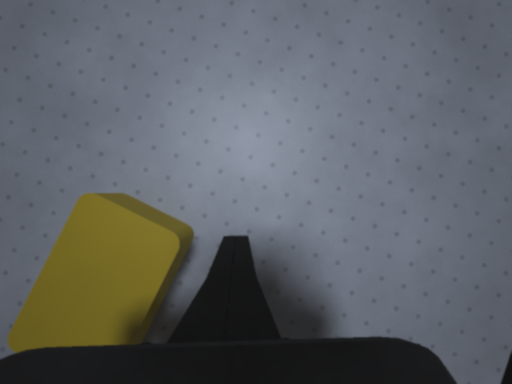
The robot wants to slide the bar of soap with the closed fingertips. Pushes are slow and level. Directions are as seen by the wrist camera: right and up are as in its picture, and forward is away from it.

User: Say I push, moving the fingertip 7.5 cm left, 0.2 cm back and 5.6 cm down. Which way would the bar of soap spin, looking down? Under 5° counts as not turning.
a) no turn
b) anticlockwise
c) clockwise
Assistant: c

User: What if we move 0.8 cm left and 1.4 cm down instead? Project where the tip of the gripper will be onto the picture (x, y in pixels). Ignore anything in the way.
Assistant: [222, 266]

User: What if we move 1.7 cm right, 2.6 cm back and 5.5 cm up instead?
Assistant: [271, 127]

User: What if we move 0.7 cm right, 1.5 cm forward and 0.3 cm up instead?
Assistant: [249, 230]
